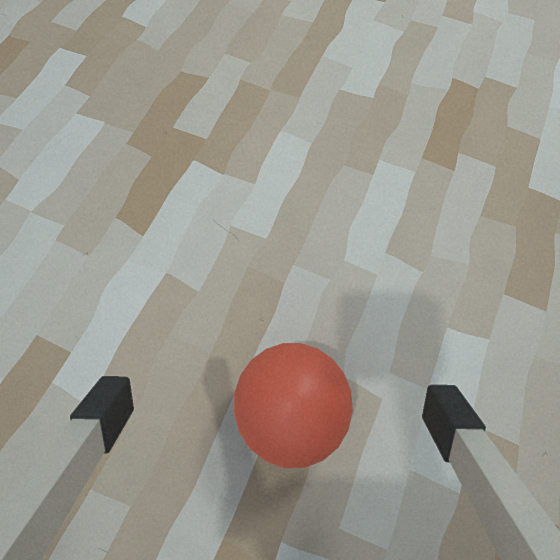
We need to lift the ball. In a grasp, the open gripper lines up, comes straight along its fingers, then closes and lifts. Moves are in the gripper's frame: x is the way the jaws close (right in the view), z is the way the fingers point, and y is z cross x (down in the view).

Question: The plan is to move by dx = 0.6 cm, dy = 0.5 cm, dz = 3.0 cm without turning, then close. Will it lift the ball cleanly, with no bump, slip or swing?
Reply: No.

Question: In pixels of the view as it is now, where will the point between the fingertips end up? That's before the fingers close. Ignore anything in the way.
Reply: (294, 357)

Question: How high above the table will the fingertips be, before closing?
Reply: 4.0 cm
